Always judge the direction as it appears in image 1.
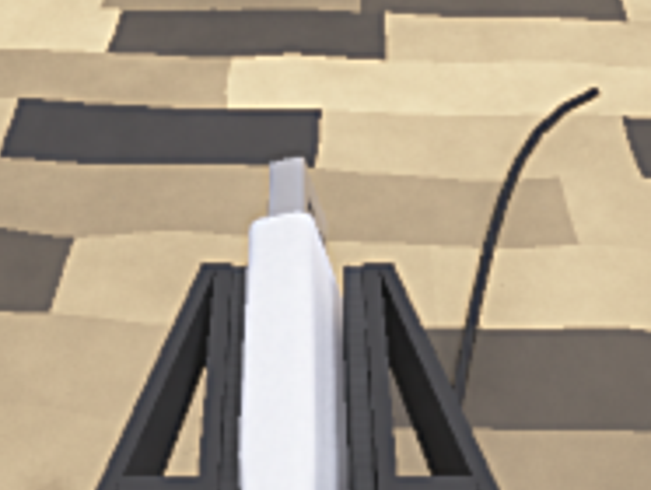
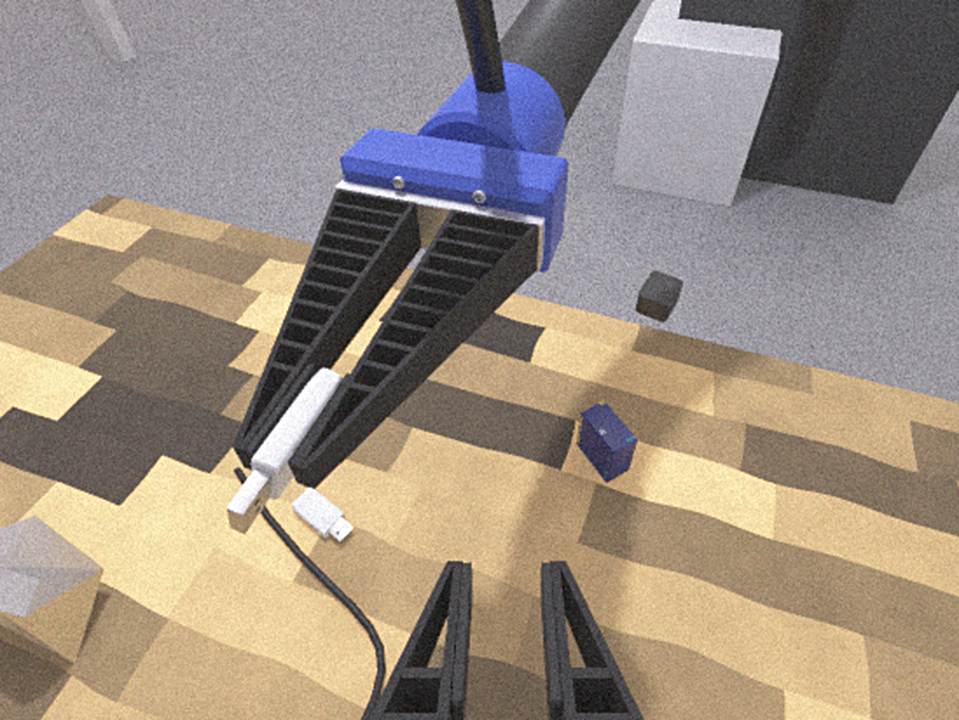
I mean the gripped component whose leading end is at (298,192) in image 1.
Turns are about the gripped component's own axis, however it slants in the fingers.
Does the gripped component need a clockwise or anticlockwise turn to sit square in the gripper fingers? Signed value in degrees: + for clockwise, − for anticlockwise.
16
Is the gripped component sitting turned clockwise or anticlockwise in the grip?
Anticlockwise
